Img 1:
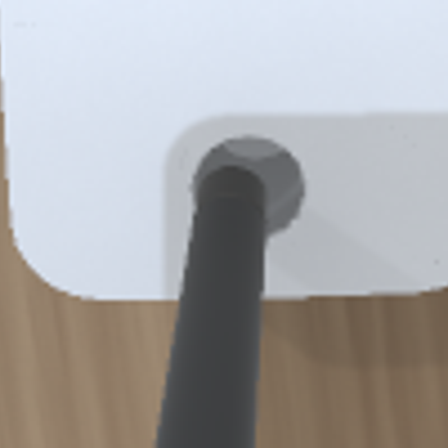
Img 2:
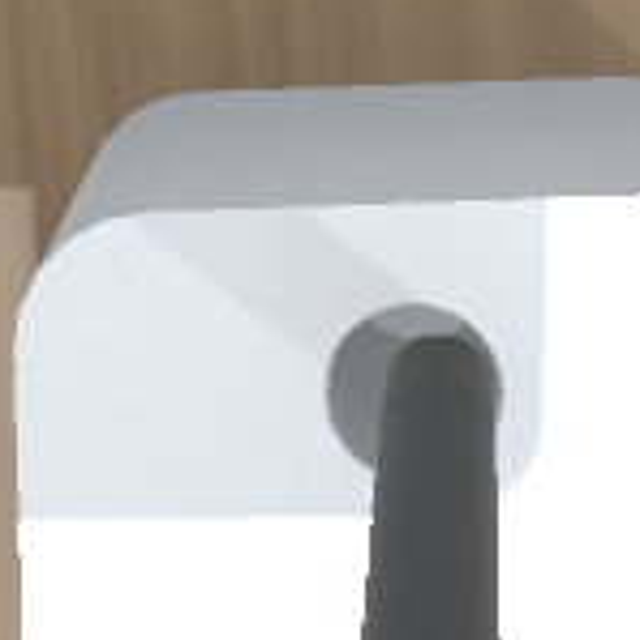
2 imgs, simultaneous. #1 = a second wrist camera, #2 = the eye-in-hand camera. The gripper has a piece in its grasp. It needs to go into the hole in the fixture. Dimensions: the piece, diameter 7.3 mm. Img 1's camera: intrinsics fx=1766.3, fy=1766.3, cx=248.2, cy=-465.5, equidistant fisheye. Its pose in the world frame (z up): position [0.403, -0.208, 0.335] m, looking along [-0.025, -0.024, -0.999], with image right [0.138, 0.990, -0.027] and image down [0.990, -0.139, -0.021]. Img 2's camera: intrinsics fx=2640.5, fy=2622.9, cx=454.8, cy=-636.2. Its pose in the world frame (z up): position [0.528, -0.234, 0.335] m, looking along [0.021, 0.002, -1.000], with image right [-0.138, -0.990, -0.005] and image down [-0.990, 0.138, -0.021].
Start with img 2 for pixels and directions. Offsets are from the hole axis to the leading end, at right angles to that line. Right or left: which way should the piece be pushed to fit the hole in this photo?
It should be pushed to the left.
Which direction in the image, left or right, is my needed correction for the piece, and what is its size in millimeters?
Left, 1.7 mm
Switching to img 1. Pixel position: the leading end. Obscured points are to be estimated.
(232, 195)
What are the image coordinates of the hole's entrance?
(249, 189)
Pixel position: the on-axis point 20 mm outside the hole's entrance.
(243, 261)
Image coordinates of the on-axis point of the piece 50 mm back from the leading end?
(209, 411)
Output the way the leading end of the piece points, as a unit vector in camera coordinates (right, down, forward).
[0.03, 0.02, 1.00]
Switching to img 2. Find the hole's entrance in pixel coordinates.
(413, 393)
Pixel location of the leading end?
(438, 384)
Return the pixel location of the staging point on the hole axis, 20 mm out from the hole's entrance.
(405, 520)
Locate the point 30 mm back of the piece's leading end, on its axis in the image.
(432, 588)
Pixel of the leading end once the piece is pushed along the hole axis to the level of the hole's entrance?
(438, 383)
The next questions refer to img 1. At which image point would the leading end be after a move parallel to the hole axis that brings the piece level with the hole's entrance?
(232, 194)
